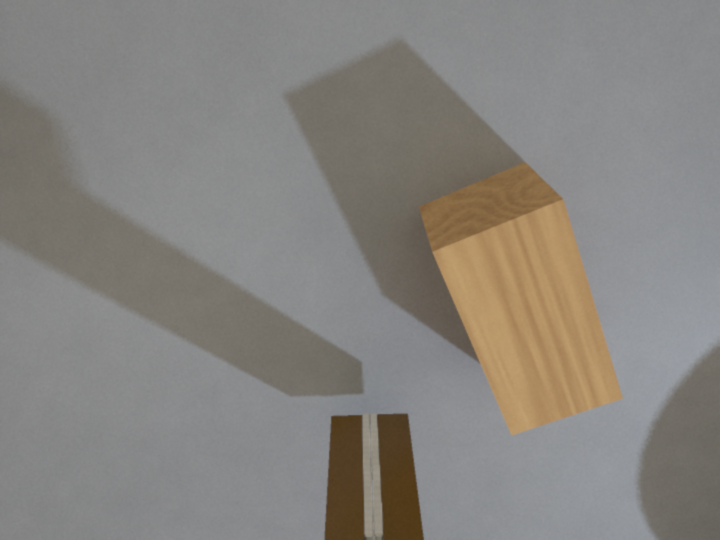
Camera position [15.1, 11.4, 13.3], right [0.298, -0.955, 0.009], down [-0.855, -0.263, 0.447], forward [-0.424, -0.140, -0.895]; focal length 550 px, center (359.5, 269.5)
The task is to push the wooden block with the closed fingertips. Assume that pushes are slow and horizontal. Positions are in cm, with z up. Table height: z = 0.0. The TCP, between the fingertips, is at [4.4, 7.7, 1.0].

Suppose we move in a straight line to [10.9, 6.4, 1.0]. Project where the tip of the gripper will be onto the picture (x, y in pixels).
[501, 246]

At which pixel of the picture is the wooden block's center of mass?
[518, 300]

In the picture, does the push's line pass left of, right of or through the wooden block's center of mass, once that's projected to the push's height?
Left of it

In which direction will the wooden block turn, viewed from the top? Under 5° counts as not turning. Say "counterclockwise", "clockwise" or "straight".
clockwise
